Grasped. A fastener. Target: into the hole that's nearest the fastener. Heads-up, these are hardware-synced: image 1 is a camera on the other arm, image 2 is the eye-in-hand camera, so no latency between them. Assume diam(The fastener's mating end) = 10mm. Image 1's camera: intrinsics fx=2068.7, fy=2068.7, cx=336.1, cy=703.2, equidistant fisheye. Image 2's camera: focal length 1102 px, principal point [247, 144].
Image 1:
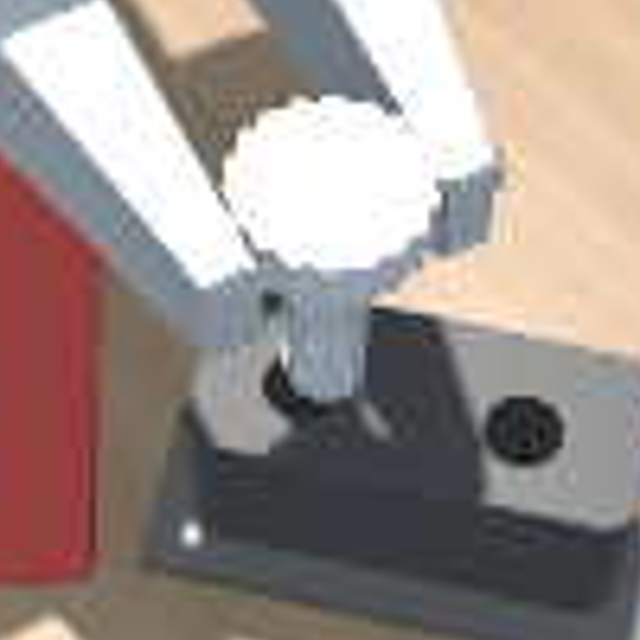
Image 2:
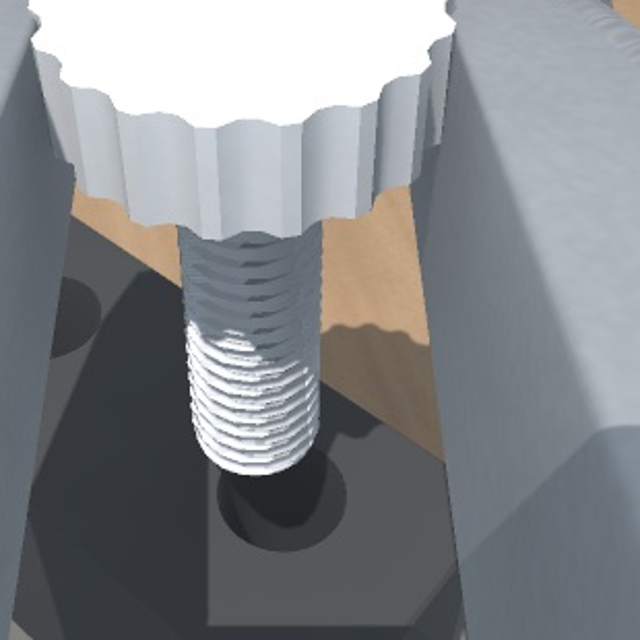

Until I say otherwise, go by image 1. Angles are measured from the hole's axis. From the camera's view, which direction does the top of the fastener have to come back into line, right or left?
Left
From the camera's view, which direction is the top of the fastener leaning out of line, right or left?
Right
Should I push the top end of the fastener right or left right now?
Left
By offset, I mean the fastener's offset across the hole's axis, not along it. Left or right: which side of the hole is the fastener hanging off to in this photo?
right
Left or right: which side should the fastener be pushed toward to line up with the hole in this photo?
left
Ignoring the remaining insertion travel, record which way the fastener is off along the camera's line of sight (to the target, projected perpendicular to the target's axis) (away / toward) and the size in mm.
Toward, 1 mm
